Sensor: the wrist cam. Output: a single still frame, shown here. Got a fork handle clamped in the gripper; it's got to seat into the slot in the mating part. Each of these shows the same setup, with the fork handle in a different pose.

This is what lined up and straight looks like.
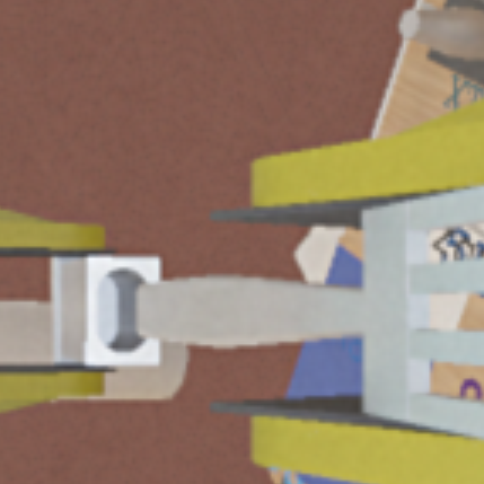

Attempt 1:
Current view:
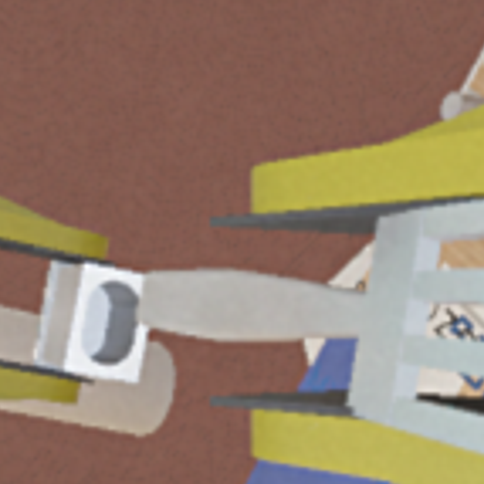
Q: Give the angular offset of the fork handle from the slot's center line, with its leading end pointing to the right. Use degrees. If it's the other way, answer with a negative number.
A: 0.2

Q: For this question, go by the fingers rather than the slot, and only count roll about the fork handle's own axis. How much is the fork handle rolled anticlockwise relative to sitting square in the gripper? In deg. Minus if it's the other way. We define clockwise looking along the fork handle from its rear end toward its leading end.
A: -10.0

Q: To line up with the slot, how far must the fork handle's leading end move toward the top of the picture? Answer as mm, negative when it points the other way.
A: -4.5

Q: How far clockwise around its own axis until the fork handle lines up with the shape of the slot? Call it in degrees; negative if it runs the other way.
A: 0.8
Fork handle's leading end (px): [145, 298]
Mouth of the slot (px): [111, 323]

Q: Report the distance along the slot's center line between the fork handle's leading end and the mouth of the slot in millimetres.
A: Unclear from nearly end-on: roughly 4 to 29 mm. A side view would help.

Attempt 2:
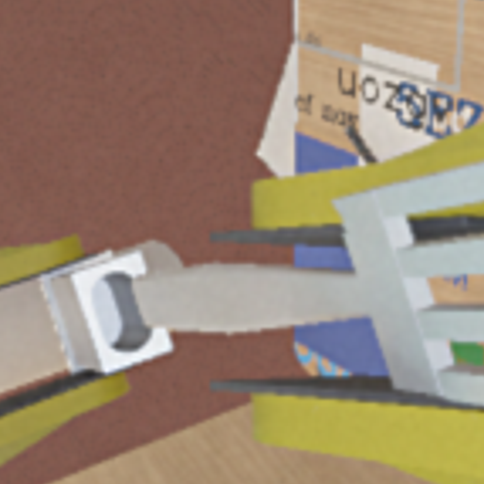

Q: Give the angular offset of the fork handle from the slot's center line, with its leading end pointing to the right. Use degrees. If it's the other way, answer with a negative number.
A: 0.0

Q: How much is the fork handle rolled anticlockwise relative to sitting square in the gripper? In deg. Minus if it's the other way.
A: 19.1

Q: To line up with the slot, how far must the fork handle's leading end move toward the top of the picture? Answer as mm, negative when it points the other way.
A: -2.0

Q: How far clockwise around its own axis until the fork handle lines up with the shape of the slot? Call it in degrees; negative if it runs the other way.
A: 0.0
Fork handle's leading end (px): [143, 300]
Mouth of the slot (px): [122, 312]

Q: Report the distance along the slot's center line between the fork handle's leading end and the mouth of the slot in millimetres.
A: Unclear from nearly end-on: roughly 11 to 36 mm. A side view would help.

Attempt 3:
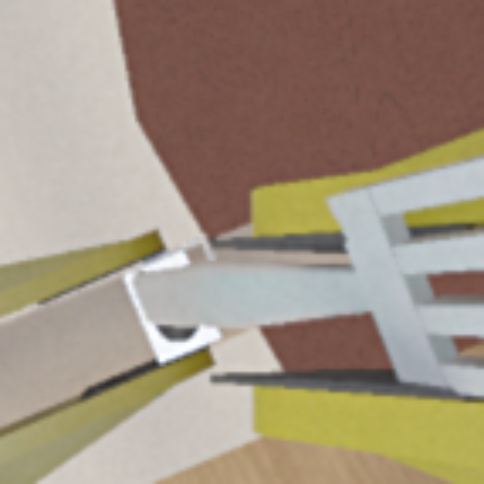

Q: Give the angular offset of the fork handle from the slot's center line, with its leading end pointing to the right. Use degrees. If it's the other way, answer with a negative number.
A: -20.3

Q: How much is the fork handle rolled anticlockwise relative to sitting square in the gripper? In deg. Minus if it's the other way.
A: 22.7

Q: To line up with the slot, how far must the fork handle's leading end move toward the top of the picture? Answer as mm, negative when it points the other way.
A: -6.7

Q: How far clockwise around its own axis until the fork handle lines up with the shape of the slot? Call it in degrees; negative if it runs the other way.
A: -1.2
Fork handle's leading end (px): [143, 298]
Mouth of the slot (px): [171, 307]

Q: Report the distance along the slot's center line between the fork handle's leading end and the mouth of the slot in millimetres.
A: Unclear from nearly end-on: roughly 36 to 65 mm. A side view would help.

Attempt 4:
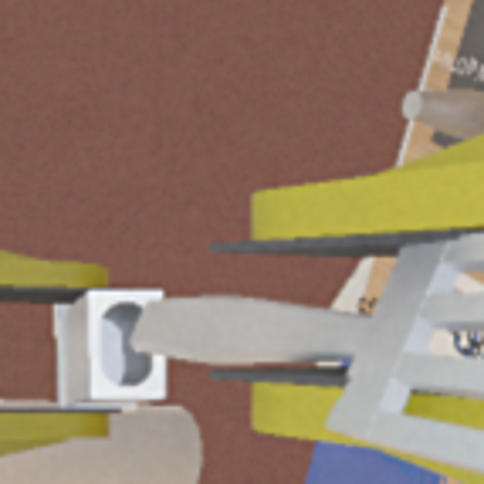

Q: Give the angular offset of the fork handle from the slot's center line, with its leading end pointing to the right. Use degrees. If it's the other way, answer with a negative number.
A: -0.8

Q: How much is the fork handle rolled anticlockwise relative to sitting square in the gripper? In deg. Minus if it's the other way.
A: -24.7

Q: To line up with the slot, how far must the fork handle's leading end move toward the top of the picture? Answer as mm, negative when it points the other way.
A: -2.1

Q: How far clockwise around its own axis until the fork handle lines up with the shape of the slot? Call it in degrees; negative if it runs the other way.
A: -24.7
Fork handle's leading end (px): [143, 325]
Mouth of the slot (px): [127, 343]

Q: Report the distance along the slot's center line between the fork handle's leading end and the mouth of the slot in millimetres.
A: Unclear from nearly end-on: roughly 4 to 29 mm. A side view would help.
